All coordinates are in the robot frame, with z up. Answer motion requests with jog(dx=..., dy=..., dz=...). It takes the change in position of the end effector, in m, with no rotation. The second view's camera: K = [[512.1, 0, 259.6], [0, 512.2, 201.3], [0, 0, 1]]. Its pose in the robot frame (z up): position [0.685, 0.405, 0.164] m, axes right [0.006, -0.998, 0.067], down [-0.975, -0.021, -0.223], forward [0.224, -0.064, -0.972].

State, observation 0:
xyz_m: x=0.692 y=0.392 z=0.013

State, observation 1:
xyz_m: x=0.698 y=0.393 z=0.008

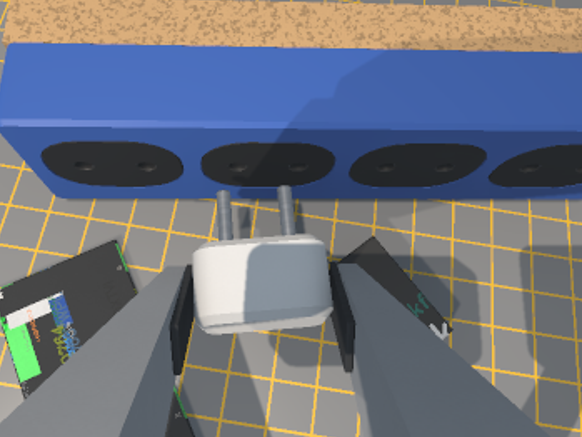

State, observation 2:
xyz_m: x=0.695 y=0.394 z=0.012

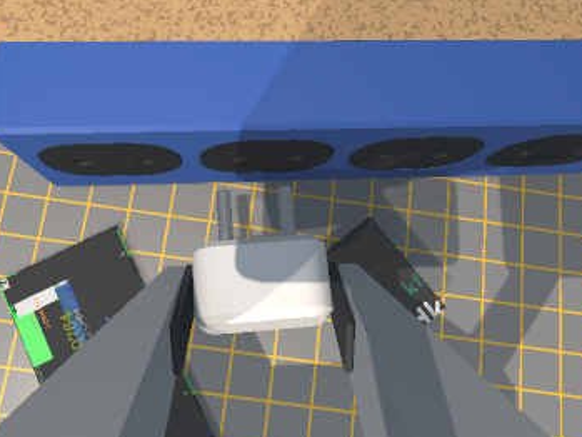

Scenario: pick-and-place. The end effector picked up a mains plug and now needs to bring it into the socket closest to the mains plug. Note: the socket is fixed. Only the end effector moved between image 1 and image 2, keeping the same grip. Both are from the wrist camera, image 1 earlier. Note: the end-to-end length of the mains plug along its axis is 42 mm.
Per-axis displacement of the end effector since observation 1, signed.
x=-0.003 y=0.001 z=0.004

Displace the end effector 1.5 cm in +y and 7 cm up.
jog(dx=0.000, dy=0.015, dz=0.070)
